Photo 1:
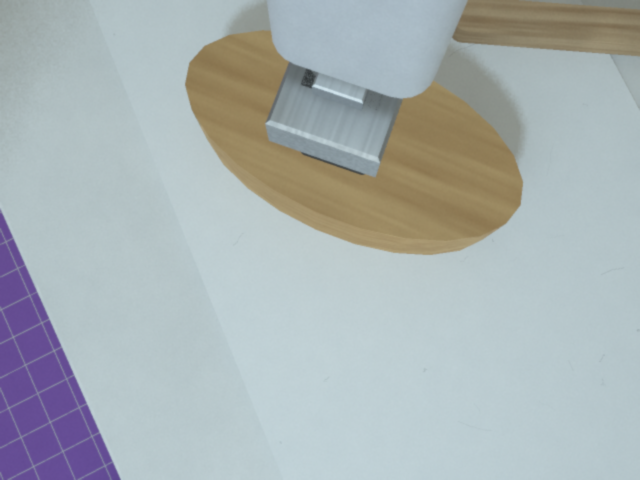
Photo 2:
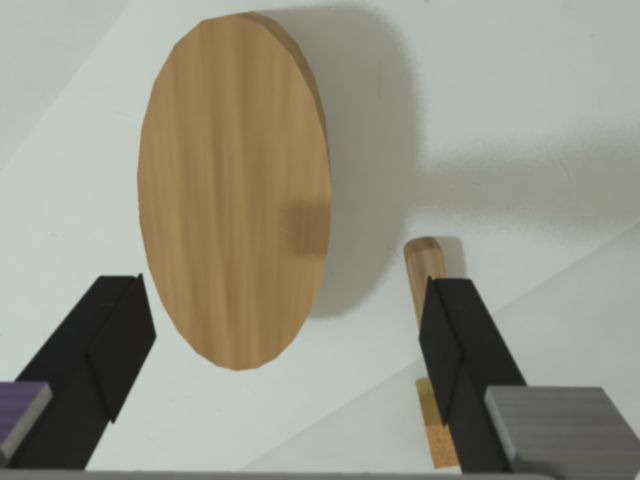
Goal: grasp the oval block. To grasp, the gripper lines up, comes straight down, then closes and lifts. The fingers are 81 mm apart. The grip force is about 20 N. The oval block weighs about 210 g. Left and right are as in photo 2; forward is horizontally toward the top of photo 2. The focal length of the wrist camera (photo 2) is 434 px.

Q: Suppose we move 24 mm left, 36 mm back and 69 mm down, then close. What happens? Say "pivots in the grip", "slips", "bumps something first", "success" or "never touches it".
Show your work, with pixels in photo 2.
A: Open fingertips: [163, 277] and [333, 279]
Their height above the table: 20 mm
Way in: clear.
The fingers overlap it by 21 mm from their tips.
Width at the pads: 69 mm
Once gripped, the pads press on it about 10° from head-on.
Weight: about 210 g
Center of mass: [243, 208], 36 mm horizontally from the middle of where it's gripped
The pads can hold that.
Answer: success
